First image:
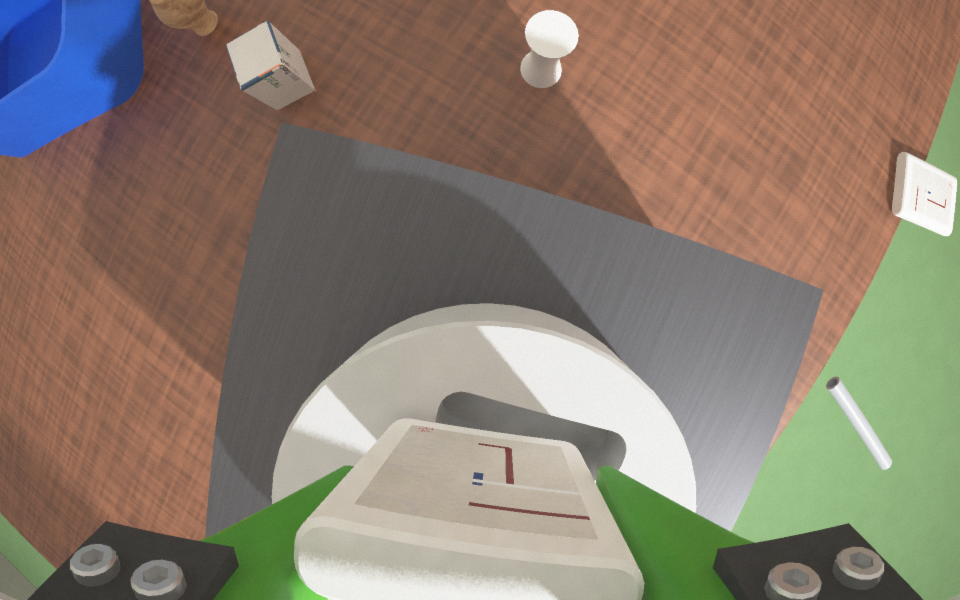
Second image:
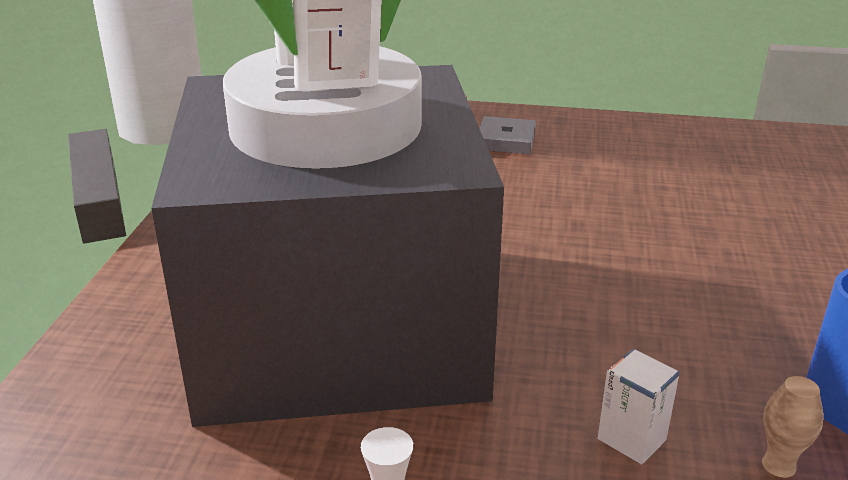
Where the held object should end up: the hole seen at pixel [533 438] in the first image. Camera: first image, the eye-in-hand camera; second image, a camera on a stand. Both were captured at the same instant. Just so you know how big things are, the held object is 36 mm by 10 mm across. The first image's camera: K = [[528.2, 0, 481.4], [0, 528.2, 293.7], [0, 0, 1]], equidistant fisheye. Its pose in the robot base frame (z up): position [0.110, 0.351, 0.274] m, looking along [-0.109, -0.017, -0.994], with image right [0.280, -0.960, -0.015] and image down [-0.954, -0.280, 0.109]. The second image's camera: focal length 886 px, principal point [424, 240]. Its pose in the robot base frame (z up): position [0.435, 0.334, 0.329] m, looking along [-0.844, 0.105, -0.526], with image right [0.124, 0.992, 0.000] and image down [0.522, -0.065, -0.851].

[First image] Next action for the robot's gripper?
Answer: Tilt the held object's back end 7 degrees away from the camera, pivoting on its leading end. Twist it 8 degrees clockwise, as seen from its back end. Move the held object 9.4 mm right and 1.6 mm toward the camera. Then guide it straight in.

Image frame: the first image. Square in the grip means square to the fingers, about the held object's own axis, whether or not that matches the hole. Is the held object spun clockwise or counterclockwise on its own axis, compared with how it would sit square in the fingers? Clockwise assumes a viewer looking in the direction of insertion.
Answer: Clockwise
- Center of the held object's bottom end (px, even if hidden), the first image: [483, 455]
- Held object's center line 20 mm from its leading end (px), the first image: [478, 494]
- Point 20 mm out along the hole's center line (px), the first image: [543, 487]
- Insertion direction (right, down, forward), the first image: [0.01, -0.11, 0.99]
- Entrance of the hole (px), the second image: [318, 94]
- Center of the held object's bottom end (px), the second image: [336, 84]
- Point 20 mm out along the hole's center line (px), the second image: [315, 49]
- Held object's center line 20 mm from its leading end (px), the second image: [337, 41]
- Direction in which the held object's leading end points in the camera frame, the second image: [-0.07, 0.79, 0.61]
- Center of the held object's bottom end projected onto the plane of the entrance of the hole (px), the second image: [336, 89]
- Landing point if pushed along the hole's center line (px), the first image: [483, 451]

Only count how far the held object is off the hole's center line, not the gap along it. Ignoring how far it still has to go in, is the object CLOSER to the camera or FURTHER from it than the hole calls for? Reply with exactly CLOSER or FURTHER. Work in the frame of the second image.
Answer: FURTHER

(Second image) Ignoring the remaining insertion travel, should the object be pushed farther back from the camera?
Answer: No.
